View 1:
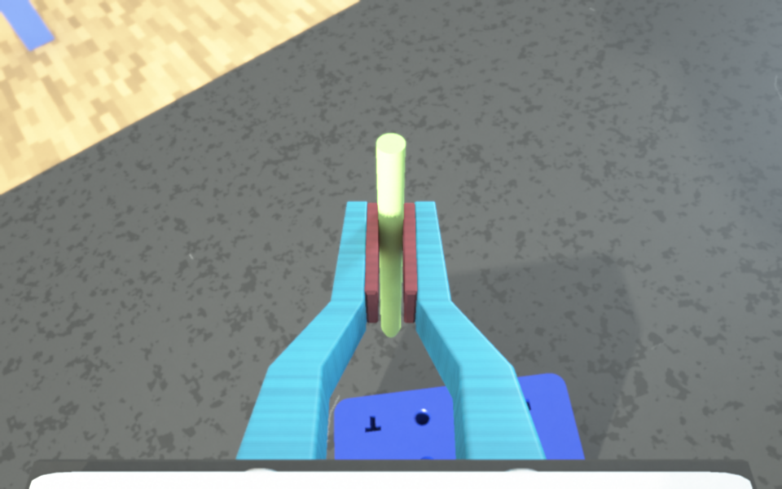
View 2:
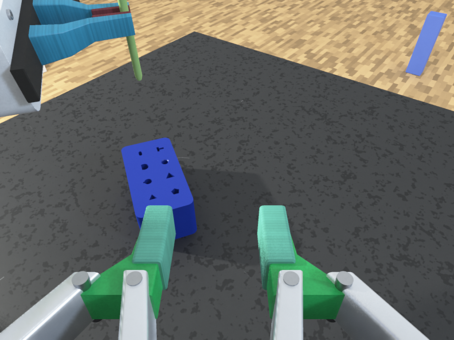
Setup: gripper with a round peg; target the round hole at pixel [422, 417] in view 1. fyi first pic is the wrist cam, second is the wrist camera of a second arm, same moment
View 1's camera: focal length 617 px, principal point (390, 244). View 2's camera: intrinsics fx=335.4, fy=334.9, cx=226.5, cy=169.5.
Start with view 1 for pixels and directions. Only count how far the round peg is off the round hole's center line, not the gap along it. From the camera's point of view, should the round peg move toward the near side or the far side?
Toward the far side.

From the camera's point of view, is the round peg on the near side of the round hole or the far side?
The near side.

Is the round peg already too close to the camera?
Yes

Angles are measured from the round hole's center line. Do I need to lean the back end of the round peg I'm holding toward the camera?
No.

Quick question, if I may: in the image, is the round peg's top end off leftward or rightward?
It is off 8° rightward.
